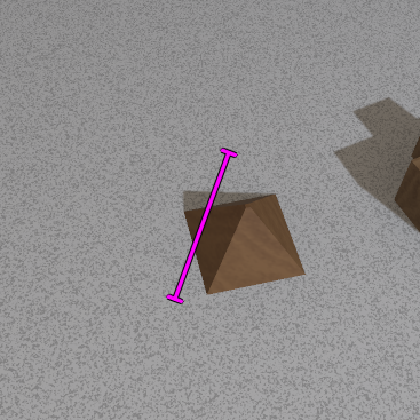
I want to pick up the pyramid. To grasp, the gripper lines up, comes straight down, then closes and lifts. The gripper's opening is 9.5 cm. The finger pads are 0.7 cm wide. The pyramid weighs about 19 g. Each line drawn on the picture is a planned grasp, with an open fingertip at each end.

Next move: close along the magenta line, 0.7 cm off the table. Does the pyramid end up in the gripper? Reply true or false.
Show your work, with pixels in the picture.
Open fingertips: (174, 299) and (228, 152)
Way in: clear.
The fingers overlap it by 0.9 cm from their tips.
They meet a corner or a slope.
That's too steep for friction to hold.
Answer: false
